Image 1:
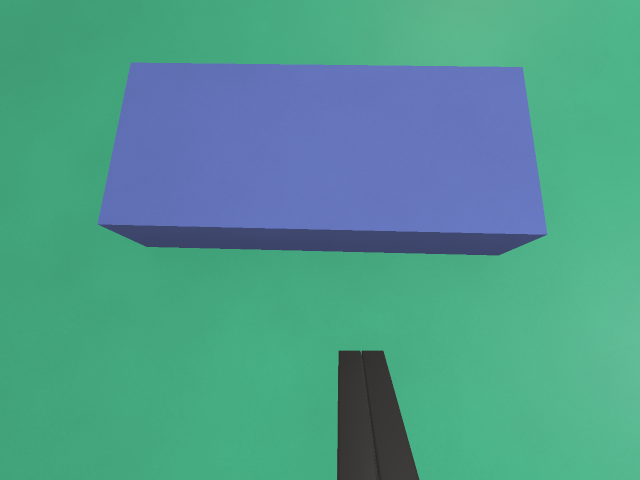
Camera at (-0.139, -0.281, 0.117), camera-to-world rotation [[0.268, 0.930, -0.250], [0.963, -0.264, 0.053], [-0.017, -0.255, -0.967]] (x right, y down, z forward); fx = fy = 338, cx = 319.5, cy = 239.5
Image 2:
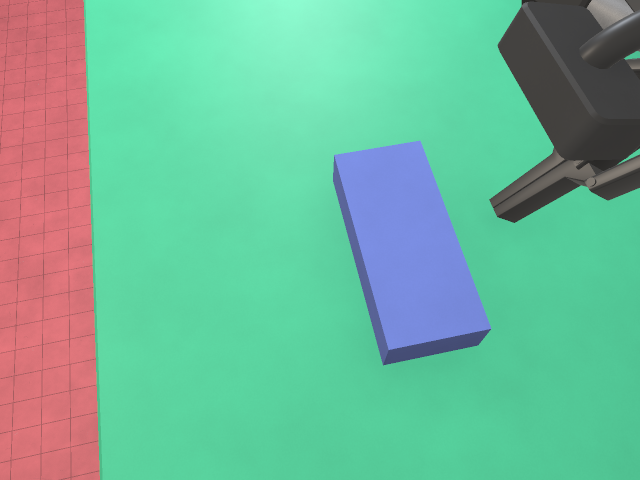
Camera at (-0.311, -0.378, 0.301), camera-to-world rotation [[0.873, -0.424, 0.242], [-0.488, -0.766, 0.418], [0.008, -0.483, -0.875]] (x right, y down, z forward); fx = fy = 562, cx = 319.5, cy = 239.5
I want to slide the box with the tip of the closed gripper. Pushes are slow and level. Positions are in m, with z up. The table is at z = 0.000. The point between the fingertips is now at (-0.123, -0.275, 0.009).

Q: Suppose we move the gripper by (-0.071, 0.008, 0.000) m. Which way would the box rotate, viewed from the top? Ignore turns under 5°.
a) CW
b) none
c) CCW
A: b
